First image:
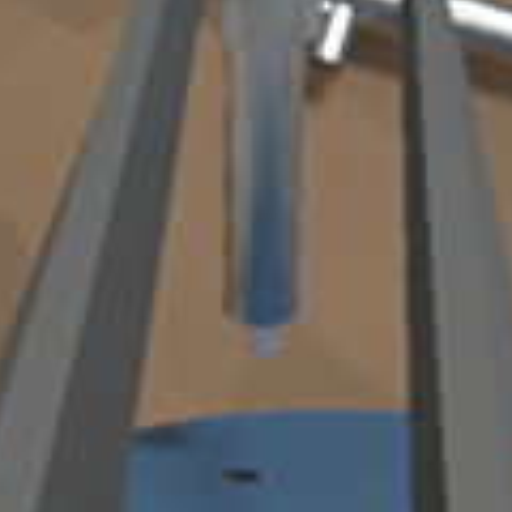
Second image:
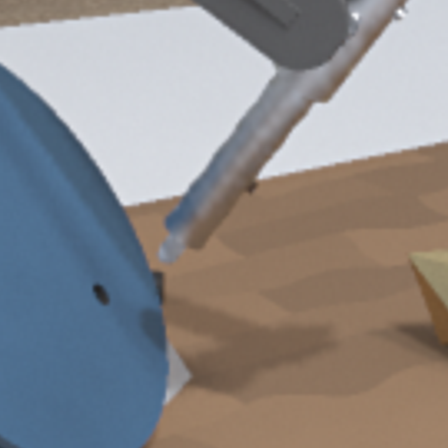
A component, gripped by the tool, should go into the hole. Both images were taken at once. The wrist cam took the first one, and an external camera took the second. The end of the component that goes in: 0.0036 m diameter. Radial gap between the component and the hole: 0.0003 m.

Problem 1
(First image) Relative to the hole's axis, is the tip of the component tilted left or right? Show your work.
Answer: Tip at (260, 349)
30 mm back along its center line: (263, 109)
If it were straight, that would be at (279, 76)
The difference has a component of 13.6 px left
At about 9.85 px/mm, that's 13.6 / 9.85 = 1.4 mm
Its back end leans asin(1.4 / 30) = 3° that way, so its tip points right
So: right

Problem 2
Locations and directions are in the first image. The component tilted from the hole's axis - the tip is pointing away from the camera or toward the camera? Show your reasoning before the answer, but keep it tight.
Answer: If it were straight, the component would be seen about 73° from end-on
It's seen about 53° from end-on
Its back end leans 73 - 53 = 20° toward the camera, so its tip points away from the camera
So: away

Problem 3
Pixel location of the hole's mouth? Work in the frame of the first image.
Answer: (242, 475)

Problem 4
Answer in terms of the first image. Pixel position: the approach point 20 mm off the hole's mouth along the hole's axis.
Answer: (253, 302)

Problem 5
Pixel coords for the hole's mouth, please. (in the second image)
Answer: (101, 294)

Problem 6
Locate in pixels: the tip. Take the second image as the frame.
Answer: (163, 259)

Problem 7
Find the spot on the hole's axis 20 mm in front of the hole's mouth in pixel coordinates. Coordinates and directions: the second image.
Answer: (189, 241)

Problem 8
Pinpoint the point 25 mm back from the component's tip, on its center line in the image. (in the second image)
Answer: (248, 148)

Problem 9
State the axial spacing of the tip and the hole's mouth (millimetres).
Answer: 14.7

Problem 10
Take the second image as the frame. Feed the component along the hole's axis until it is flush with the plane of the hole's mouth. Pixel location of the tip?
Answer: (99, 297)

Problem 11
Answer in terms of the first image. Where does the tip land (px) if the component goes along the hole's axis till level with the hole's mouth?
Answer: (252, 475)
